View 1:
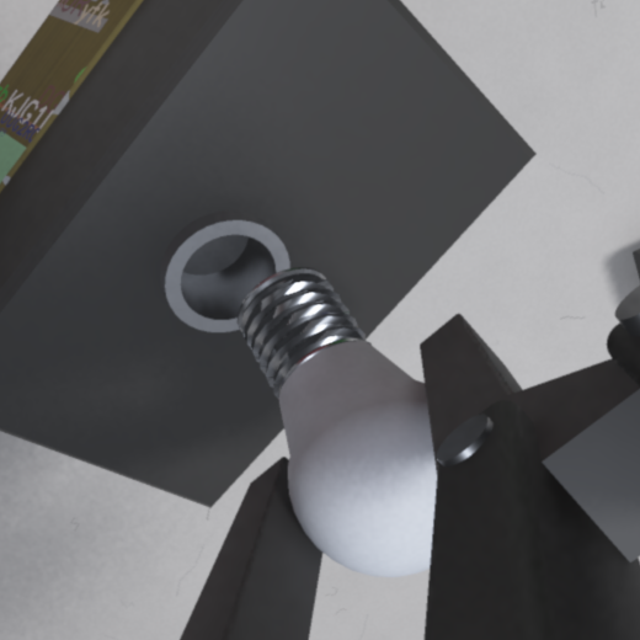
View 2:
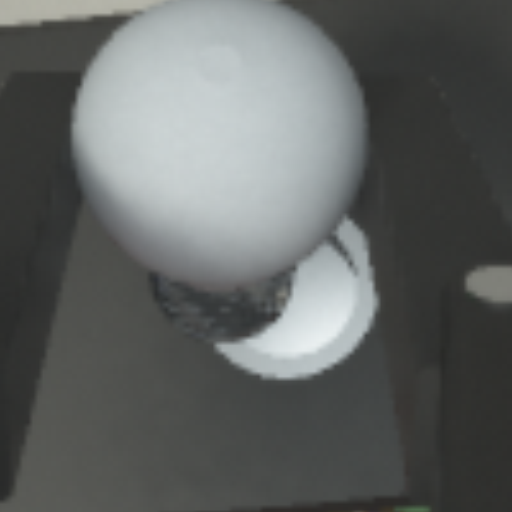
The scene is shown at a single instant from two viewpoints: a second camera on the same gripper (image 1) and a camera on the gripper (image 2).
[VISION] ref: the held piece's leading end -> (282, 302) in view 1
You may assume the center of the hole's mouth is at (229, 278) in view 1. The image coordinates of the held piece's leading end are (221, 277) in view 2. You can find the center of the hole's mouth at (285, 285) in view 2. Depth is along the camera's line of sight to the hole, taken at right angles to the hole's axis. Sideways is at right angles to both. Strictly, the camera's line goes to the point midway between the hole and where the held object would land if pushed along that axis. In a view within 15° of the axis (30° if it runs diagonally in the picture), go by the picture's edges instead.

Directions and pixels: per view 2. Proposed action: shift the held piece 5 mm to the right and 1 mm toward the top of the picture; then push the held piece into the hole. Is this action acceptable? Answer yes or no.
No. Swing the held piece's tail end 5° to the left and 16° toward the bottom of the picture, pivoting on its leading end. Then make that move, and push it straight in.
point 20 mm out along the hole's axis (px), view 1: (271, 354)
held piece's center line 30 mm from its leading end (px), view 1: (391, 481)
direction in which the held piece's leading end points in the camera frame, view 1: [-0.46, -0.73, 0.51]
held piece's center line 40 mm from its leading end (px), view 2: (219, 67)
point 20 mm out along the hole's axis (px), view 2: (273, 263)
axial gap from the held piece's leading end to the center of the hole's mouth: 14 mm
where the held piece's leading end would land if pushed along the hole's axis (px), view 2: (235, 292)
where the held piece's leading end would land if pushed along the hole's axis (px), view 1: (250, 251)
